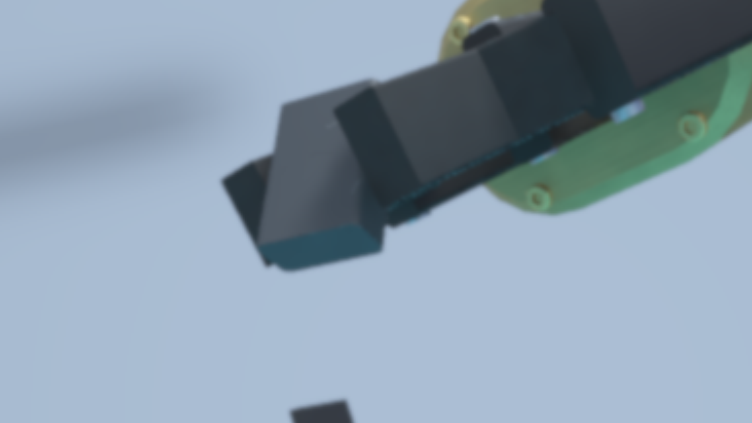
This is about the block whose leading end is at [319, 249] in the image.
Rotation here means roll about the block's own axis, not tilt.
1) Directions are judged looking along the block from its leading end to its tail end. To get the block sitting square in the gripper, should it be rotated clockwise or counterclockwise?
counterclockwise
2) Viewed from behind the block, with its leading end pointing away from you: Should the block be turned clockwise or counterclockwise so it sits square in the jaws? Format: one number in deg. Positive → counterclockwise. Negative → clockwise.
-17
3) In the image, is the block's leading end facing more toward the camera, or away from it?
toward
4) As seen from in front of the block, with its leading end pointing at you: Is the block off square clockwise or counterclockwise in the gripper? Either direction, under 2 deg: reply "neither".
clockwise
